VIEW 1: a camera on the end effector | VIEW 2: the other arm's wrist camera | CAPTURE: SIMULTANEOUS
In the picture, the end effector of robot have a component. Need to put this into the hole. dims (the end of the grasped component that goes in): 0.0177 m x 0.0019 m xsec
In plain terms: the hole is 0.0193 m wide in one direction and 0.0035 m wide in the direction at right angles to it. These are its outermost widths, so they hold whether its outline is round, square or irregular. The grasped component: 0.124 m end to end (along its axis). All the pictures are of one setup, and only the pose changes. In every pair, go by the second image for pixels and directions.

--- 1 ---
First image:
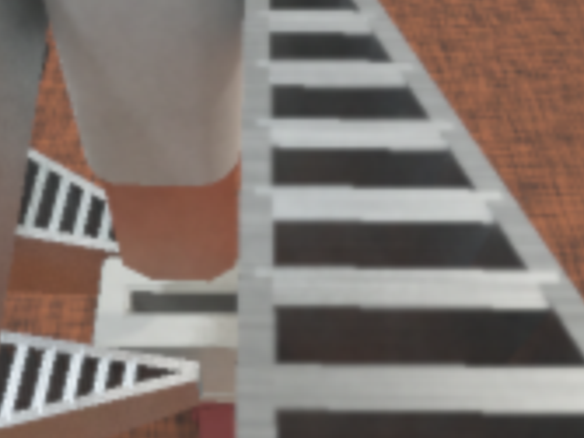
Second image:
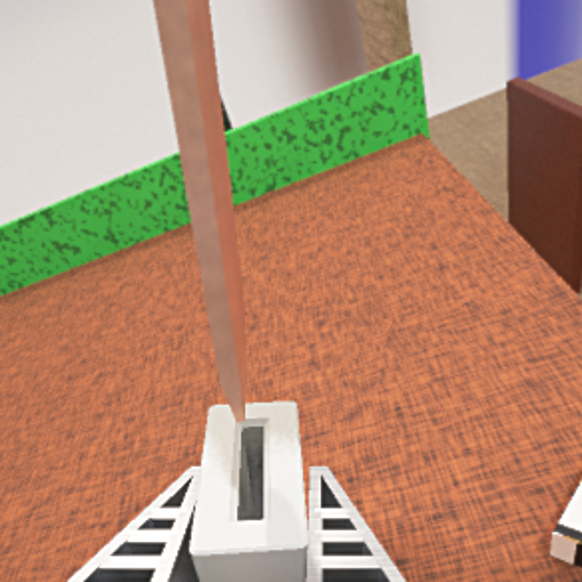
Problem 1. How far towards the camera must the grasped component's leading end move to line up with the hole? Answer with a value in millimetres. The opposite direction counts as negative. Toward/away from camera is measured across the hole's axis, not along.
0.0
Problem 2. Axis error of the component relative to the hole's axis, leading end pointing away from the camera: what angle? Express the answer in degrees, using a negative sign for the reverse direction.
0.0
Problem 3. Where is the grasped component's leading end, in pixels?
(241,397)
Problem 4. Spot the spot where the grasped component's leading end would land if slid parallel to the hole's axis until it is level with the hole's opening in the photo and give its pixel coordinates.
(251,464)

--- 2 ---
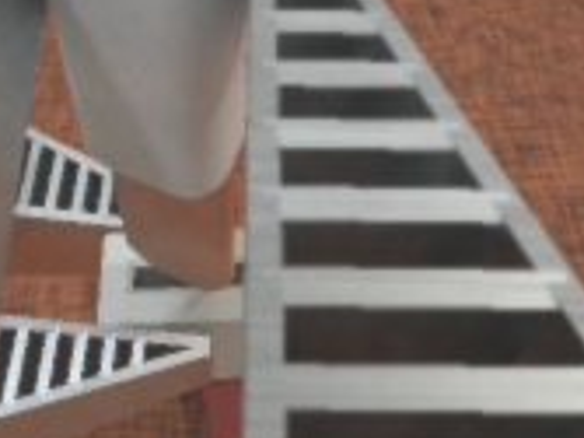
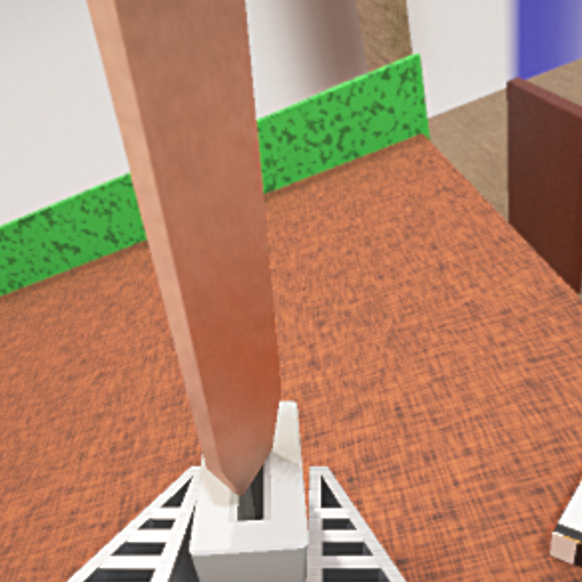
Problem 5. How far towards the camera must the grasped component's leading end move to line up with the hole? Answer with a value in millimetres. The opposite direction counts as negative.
-1.7
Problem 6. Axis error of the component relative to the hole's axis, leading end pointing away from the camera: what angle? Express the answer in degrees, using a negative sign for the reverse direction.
-0.6
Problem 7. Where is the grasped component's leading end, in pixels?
(255,471)
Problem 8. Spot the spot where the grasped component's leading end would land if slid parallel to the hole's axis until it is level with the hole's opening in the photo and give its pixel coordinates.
(255,471)

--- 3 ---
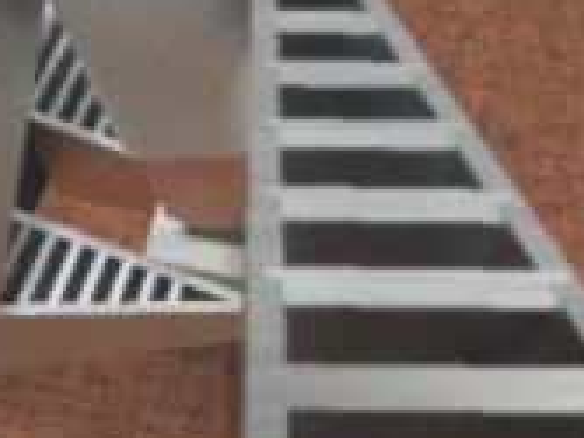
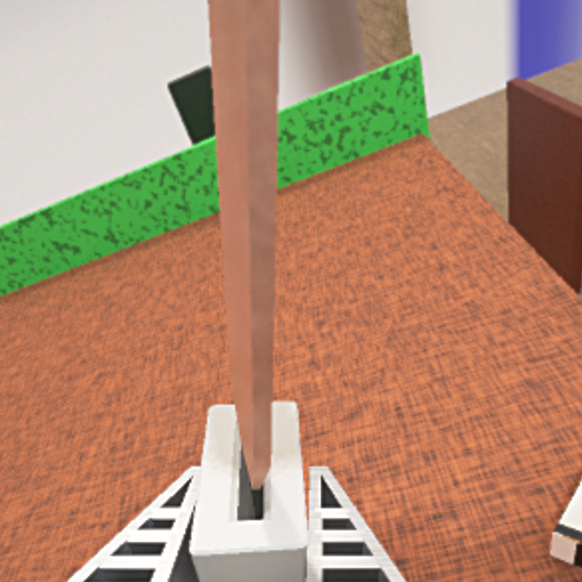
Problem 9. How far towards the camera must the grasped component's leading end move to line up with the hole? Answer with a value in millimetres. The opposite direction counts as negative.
-2.3
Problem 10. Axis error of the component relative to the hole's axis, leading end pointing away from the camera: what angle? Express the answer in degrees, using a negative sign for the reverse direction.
3.1
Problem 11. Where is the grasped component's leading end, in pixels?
(249,462)
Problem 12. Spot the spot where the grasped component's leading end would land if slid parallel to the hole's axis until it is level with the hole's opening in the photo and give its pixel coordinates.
(251,475)
